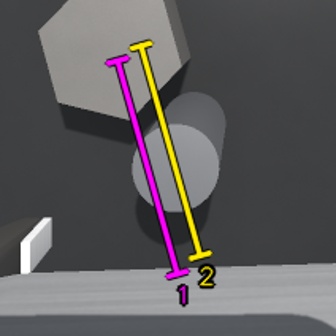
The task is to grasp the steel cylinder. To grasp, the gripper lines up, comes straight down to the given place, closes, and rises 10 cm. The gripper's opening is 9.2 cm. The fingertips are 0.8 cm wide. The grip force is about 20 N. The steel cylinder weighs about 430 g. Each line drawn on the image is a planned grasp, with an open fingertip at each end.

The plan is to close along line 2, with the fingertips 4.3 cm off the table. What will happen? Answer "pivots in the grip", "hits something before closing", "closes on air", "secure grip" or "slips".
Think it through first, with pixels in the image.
Open fingertips: [141, 45] and [200, 255]
Way in: clear.
The fingers overlap it by 2.3 cm from their tips.
Width at the pads: 3.2 cm
Once gripped, the pads press on it about 5° from head-on.
Weight: about 430 g
Center of mass: [186, 142], 0.5 cm horizontally from the middle of where it's gripped
The pads can hold that.
Answer: secure grip
